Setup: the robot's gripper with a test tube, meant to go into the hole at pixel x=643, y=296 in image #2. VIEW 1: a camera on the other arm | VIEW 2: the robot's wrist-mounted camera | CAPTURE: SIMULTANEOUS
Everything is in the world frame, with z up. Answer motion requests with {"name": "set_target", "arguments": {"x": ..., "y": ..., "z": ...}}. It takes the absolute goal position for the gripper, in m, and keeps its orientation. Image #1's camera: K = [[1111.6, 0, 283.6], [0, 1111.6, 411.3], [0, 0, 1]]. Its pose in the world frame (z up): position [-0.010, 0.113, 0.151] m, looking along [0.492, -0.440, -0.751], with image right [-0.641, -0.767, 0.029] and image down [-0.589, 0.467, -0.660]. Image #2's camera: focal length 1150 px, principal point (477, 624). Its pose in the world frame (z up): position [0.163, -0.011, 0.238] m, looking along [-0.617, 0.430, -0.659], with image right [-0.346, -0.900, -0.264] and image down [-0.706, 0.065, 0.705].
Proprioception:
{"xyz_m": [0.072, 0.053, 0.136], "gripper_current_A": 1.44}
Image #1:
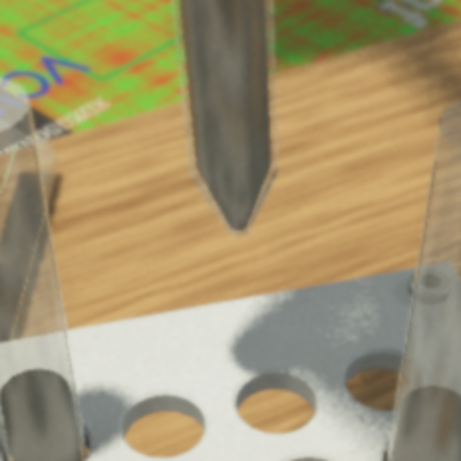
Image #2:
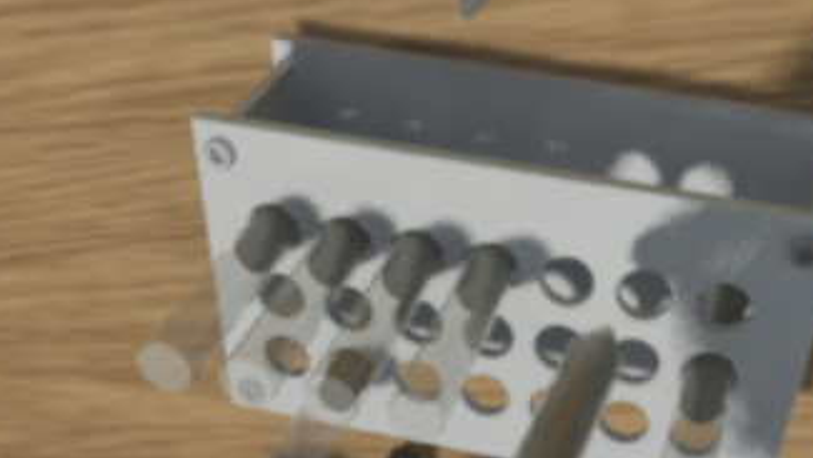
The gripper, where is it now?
[0.072, 0.053, 0.136]
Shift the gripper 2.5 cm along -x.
{"name": "set_target", "arguments": {"x": 0.047, "y": 0.053, "z": 0.136}}
